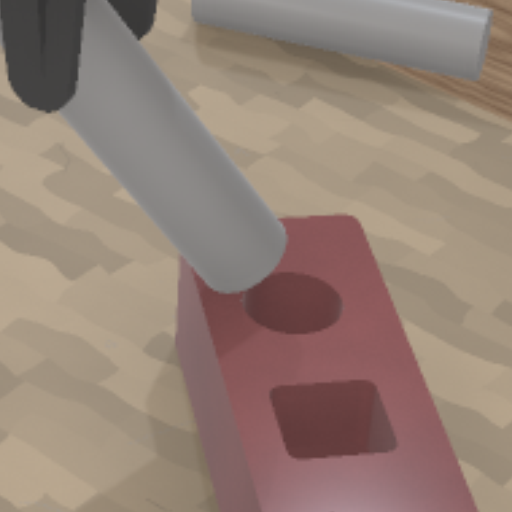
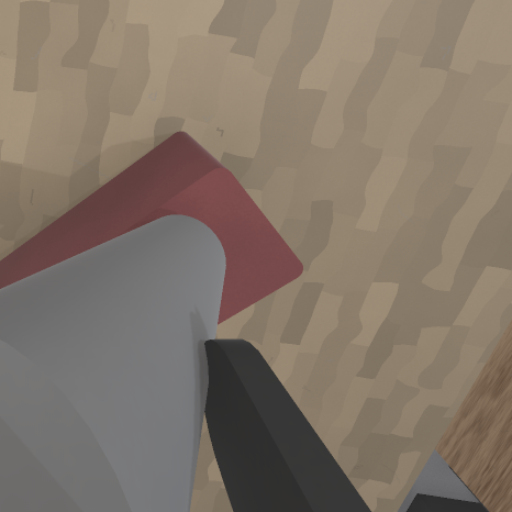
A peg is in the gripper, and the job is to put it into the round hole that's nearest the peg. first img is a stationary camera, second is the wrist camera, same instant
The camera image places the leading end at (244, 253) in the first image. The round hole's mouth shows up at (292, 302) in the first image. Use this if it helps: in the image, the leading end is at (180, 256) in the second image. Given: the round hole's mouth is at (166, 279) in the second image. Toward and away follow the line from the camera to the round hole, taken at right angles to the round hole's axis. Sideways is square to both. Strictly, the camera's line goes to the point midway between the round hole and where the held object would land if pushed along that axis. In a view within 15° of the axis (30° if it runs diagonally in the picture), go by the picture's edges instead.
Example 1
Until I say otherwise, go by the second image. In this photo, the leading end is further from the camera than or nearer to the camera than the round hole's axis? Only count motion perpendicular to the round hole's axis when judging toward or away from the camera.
nearer
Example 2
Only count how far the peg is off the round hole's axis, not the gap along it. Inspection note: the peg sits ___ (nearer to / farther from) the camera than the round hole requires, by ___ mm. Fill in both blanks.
Nearer to, 13 mm
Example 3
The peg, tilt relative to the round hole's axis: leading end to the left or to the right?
right
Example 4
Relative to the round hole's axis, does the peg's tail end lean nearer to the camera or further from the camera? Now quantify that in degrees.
32 deg nearer
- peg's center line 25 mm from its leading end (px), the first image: (191, 189)
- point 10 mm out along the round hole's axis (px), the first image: (295, 269)
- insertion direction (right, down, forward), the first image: [-0.10, 0.76, 0.64]
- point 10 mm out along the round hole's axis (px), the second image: (175, 302)
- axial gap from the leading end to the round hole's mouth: 8 mm
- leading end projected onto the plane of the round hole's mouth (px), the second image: (171, 239)
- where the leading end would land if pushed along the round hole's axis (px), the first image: (242, 281)
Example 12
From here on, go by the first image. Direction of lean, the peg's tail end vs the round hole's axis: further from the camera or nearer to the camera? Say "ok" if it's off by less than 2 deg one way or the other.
nearer
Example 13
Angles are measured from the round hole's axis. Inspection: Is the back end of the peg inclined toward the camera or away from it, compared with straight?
The back end is inclined 15° toward the camera.
